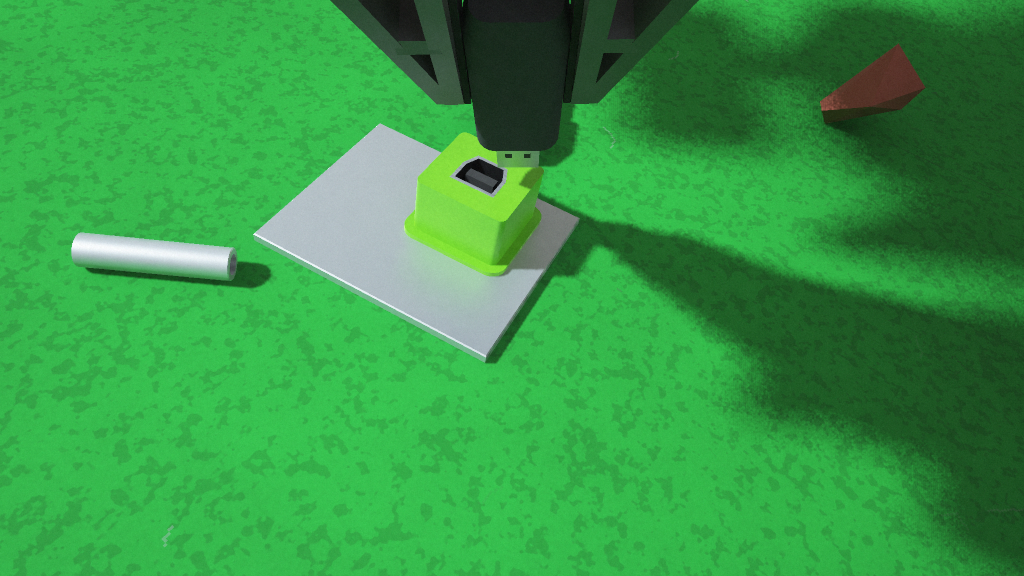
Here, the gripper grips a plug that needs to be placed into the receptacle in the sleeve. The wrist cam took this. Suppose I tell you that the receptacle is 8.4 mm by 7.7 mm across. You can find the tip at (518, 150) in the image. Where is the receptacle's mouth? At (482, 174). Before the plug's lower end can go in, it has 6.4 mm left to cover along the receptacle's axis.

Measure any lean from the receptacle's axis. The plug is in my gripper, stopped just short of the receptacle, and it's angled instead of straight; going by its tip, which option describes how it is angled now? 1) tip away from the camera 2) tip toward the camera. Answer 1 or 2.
1

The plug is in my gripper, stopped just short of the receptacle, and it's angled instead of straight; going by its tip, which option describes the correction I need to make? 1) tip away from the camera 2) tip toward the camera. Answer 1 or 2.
2

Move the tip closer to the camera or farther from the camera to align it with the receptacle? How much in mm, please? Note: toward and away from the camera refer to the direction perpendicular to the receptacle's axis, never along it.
1.7 mm closer

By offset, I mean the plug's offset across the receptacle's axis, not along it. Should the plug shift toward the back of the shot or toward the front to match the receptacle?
Toward the front

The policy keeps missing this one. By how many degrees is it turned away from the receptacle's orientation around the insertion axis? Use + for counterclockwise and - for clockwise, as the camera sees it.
29°

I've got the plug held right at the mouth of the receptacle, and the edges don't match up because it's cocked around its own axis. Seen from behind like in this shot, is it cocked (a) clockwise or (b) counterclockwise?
b

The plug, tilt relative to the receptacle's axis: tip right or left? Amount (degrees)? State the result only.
6° right

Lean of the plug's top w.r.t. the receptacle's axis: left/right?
left
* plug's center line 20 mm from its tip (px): (517, 100)
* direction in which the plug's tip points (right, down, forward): [0.01, 0.23, 0.97]
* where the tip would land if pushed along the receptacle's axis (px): (512, 175)
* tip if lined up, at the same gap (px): (486, 149)
